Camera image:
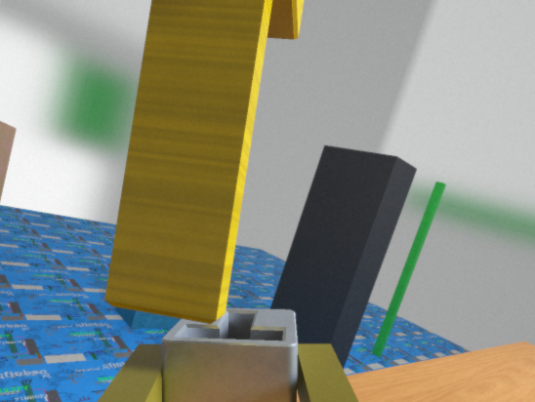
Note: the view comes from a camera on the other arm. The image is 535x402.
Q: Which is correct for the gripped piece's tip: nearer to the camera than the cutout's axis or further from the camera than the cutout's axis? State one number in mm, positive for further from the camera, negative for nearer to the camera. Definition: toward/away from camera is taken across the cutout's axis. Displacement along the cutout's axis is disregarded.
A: -10.2
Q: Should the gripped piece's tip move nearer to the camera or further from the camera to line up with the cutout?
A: Further
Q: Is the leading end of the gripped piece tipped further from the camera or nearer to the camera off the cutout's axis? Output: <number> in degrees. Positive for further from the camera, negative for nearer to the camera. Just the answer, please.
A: -4
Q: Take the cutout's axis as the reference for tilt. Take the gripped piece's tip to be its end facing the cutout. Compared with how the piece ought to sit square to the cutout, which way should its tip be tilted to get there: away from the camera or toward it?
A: Away from the camera
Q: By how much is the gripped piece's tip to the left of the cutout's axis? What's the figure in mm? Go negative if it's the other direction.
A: 14.4
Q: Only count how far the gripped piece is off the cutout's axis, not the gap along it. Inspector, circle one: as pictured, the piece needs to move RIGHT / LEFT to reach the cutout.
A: Right
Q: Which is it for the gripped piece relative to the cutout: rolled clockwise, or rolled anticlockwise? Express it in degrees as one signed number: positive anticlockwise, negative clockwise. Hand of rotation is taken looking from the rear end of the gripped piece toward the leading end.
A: -4
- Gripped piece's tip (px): (177, 308)
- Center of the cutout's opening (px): (236, 322)
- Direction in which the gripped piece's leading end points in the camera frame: [-0.15, 0.99, -0.02]
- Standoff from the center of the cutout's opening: 6.9 mm
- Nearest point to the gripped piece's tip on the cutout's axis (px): (236, 297)
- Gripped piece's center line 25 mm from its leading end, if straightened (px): (176, 200)
